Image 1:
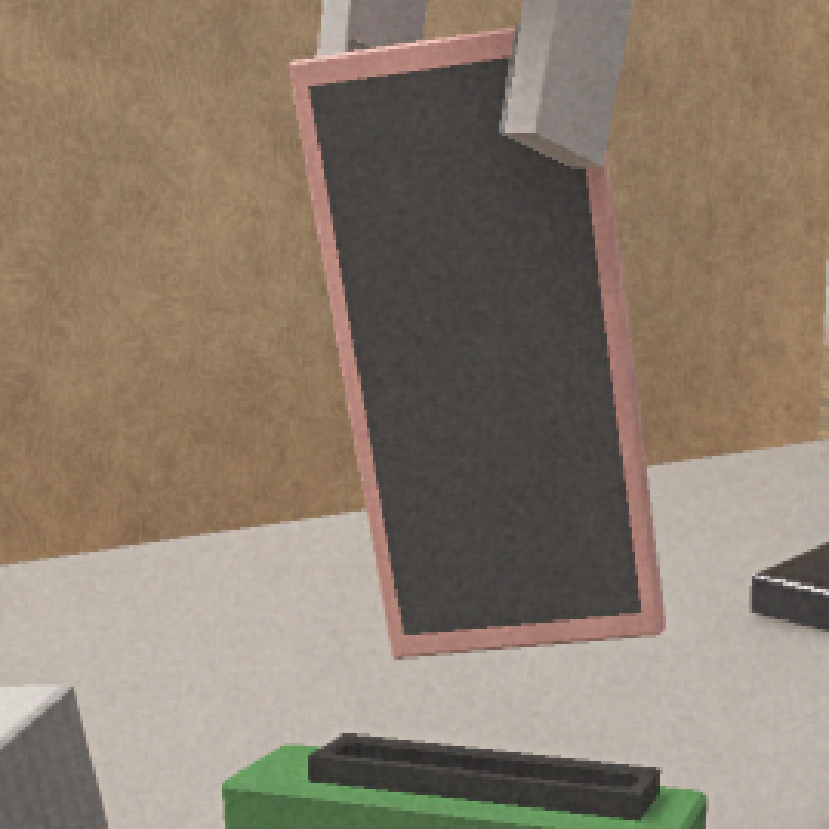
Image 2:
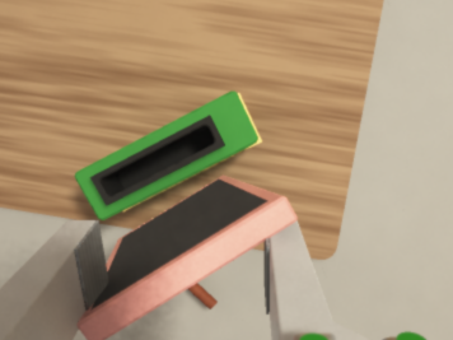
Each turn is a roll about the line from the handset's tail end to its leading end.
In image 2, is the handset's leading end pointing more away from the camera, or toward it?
away
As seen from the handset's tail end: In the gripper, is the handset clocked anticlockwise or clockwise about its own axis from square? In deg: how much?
anticlockwise, 30°
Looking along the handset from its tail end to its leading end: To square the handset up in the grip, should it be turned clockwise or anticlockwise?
clockwise
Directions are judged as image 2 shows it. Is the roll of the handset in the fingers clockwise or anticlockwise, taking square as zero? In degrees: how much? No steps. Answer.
anticlockwise, 30°
